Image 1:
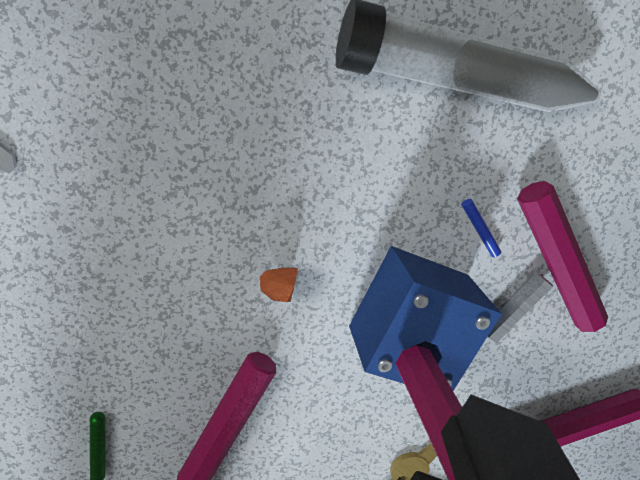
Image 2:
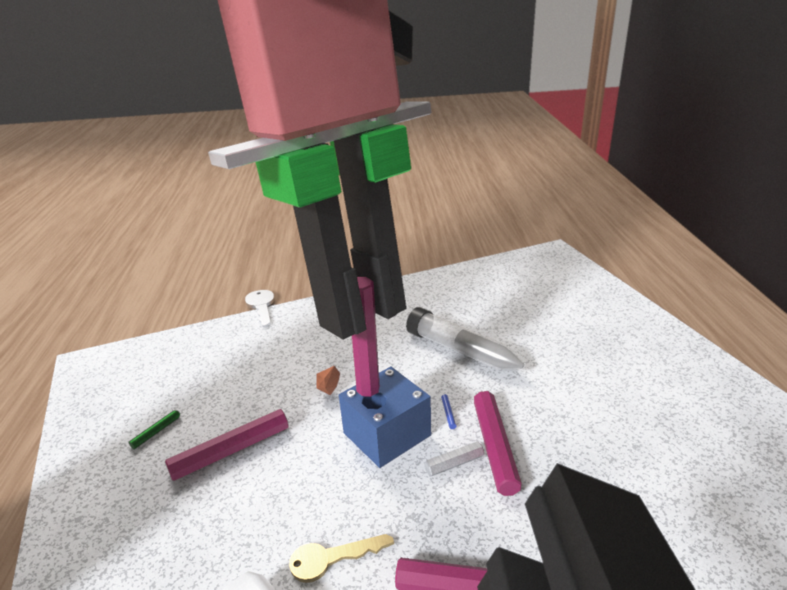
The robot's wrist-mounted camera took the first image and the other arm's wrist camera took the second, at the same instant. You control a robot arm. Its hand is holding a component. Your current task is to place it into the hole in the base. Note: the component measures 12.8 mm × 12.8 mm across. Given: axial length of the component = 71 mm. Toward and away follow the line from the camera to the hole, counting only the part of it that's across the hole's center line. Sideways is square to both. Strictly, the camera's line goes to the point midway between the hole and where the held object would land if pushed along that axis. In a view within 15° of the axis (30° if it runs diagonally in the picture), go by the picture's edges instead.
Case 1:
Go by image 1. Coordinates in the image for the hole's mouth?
[423, 358]
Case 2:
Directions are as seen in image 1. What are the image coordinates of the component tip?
[413, 360]
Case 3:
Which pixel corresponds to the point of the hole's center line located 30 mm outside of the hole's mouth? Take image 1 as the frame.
[453, 414]
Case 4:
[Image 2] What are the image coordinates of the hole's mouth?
[374, 400]
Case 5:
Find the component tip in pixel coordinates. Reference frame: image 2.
[368, 389]
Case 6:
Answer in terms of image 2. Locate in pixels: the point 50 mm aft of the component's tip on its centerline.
[362, 317]
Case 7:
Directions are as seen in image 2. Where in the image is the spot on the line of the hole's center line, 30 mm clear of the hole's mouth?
[370, 358]
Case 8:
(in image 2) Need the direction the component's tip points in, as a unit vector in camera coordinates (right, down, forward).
[0.04, 0.86, 0.51]
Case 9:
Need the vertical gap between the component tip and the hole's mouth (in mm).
4.1 mm
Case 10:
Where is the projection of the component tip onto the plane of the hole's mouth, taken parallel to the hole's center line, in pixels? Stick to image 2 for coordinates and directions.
[368, 395]
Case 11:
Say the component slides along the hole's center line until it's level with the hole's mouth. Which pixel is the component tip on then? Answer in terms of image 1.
[410, 353]
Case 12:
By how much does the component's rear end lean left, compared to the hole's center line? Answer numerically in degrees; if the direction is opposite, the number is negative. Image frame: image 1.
-1
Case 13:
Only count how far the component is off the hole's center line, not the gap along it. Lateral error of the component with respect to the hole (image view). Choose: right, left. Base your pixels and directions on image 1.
Left
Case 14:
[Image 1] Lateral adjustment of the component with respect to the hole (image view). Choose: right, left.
Right
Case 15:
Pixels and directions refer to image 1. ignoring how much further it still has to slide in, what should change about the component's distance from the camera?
make it farther
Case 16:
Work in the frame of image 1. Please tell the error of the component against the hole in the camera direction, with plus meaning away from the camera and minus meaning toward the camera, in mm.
-4.5 mm
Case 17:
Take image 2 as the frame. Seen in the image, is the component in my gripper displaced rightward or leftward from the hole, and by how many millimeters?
Leftward, 2.9 mm
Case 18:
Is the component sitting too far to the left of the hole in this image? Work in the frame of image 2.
Yes
